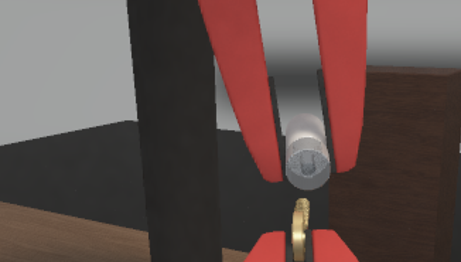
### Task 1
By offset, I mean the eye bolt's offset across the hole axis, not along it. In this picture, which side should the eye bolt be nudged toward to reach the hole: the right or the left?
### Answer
It should be nudged toward the right.
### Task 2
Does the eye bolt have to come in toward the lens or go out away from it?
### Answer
in
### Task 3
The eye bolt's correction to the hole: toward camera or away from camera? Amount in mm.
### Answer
Toward camera, 2 mm.
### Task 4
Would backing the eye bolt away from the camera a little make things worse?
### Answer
Yes
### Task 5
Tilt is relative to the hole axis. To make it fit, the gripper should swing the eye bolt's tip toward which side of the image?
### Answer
Left
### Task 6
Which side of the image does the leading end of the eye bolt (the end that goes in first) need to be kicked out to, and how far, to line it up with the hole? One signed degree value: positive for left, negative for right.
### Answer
4°
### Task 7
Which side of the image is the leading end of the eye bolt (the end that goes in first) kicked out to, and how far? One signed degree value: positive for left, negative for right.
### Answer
-4°
